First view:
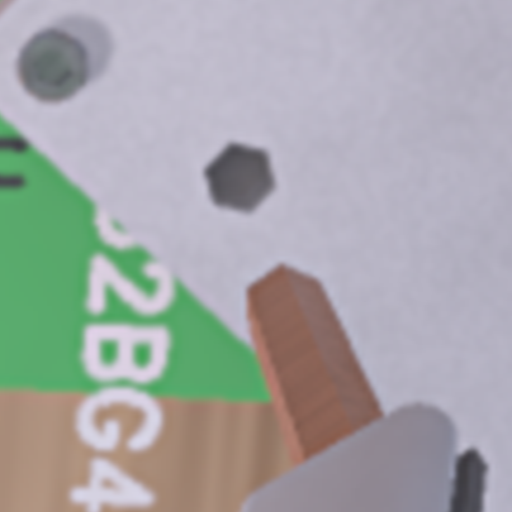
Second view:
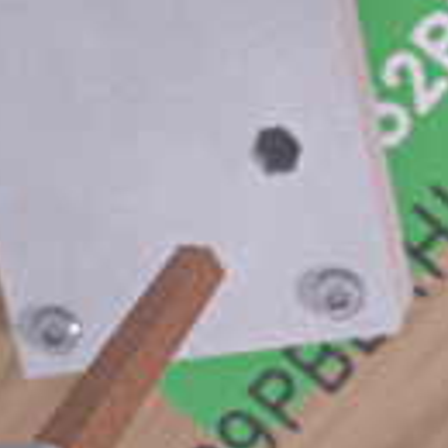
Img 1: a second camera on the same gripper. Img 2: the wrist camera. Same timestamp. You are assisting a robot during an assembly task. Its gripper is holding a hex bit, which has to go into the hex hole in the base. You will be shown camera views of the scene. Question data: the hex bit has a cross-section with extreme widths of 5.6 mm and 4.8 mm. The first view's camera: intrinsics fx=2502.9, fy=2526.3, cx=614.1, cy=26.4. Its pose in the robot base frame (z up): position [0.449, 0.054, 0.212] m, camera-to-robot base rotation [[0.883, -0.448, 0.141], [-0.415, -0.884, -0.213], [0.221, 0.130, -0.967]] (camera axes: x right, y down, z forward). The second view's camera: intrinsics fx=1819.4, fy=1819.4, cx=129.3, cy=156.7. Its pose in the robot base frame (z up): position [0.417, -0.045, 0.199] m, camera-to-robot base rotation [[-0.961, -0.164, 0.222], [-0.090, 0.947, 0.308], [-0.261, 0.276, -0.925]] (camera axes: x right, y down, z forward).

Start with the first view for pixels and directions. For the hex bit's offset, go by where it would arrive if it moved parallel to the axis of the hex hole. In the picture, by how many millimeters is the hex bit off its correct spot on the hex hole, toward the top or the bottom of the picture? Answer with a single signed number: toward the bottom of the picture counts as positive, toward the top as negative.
+0.6 mm
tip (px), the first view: (284, 304)
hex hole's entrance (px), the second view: (275, 150)
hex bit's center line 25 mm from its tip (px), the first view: (327, 413)
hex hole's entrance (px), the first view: (240, 178)
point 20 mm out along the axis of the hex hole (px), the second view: (236, 206)
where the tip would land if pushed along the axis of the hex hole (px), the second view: (279, 147)
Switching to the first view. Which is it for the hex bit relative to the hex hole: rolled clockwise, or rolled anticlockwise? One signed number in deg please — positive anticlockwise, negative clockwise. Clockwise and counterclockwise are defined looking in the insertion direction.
-11
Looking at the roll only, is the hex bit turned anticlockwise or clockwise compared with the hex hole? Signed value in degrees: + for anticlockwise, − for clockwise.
-11
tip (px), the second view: (196, 270)
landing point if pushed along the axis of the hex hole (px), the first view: (237, 185)
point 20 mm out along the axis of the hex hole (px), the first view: (261, 230)
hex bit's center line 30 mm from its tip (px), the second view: (101, 407)
